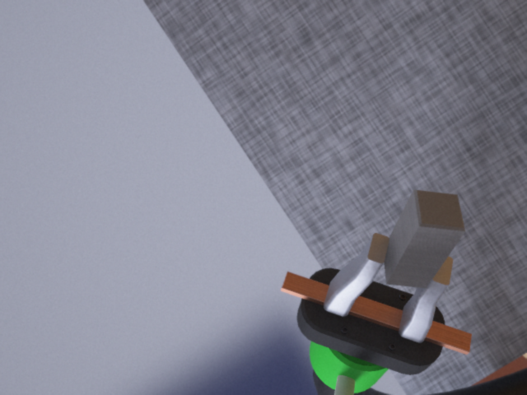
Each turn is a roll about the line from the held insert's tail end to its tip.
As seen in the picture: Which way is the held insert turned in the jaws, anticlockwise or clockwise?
Anticlockwise
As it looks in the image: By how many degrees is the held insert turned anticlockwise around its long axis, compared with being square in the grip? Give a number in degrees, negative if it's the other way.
+14.8
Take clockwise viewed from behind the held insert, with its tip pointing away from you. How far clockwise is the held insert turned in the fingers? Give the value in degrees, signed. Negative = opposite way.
+14.8
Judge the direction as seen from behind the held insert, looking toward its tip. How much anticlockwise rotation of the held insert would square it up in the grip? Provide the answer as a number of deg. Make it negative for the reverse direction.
+14.8
